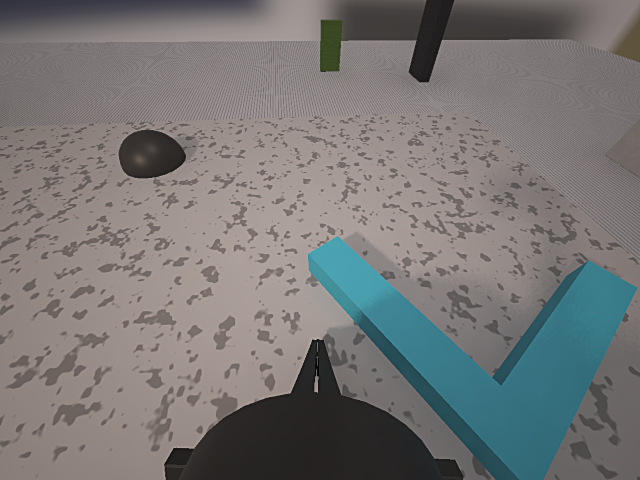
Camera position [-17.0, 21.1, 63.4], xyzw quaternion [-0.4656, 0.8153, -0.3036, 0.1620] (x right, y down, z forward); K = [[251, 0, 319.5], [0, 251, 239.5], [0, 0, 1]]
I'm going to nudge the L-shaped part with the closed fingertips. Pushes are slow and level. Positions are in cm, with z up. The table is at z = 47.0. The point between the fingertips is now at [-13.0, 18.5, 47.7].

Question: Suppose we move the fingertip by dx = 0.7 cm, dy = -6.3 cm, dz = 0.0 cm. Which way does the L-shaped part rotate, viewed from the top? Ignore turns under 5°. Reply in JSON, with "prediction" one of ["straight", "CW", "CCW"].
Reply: {"prediction": "CW"}

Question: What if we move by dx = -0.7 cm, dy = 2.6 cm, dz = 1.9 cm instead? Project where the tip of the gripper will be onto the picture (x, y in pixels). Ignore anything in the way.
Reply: [279, 375]

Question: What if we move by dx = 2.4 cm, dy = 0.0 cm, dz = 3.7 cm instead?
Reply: [295, 285]
